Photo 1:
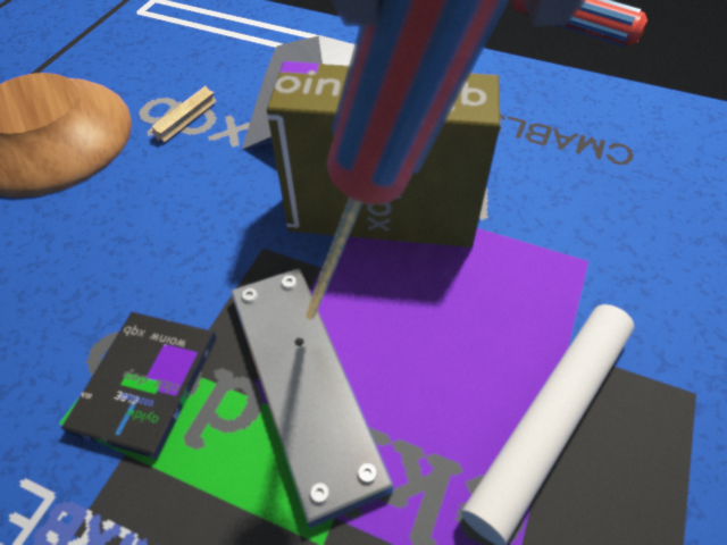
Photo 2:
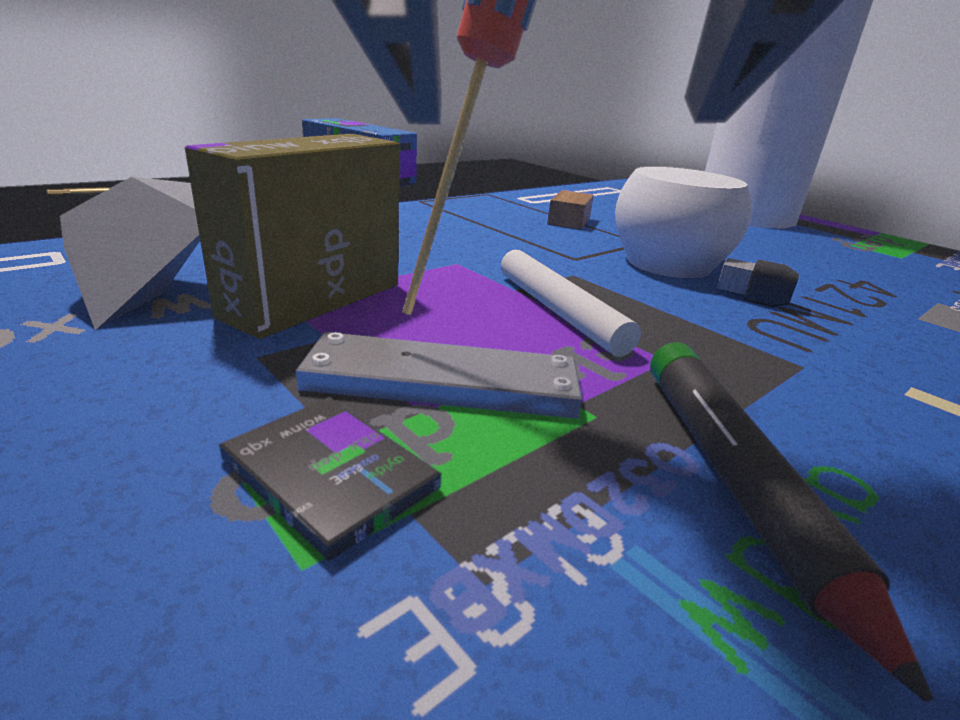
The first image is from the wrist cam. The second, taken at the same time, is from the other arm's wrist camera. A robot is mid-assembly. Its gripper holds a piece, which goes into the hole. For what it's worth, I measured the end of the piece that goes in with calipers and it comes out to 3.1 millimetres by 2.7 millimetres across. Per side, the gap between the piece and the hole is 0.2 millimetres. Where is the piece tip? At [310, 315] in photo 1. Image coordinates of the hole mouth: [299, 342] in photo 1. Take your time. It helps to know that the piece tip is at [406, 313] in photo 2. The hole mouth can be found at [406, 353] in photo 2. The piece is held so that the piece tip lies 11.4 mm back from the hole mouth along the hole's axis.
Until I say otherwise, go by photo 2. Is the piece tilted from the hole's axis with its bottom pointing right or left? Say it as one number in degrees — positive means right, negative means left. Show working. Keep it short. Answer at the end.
Bottom at [406, 313]
50 mm back along its center line: [456, 146]
If it were straight, that would be at [409, 137]
The difference has a component of 48.5 px right
At about 3.73 px/mm, that's 48.5 / 3.73 = 13.0 mm
Its back end leans asin(13.0 / 50) = 15° that way, so its bottom points left
=> -15
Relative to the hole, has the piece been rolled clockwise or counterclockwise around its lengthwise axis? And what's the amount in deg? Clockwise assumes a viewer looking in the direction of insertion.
Hard to tell from this view: probably between 45° clockwise and 17° clockwise. I'd look again from closer, or from another side.
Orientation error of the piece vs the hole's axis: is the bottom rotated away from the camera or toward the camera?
toward
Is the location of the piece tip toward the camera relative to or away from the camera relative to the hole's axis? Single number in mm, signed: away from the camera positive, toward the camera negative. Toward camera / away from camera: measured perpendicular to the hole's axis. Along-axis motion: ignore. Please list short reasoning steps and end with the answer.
Photo 2: bottom at [406, 313], hole at [406, 353]
Photo 1: bottom at [310, 315], hole at [299, 342]
Let g be the gap along the axis, d the offset away from photo 2's camera, and s the offset to the right in photo 2
s ≈ 0.0 mm
In photo 2 it looks 12.5 mm out along the axis: 0.88 g + 0.47 d = 12.5
In photo 1 it looks 4.8 mm across the axis (right is positive): 0.95 d + 0.32 s = 4.8
Solving: g = 11.5 mm, d = 5.1 mm
=> 5.1
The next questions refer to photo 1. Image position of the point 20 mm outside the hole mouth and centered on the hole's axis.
[292, 308]
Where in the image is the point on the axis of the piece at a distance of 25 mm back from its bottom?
[324, 280]
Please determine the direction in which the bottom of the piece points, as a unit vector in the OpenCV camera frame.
[-0.23, 0.45, 0.86]
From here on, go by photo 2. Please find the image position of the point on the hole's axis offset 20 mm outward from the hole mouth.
[407, 292]
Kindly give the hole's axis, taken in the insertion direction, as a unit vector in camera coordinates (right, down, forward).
[-0.08, 0.88, 0.47]
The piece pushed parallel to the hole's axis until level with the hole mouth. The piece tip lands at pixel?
[406, 346]
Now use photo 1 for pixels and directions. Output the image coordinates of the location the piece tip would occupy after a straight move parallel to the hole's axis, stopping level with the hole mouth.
[313, 334]
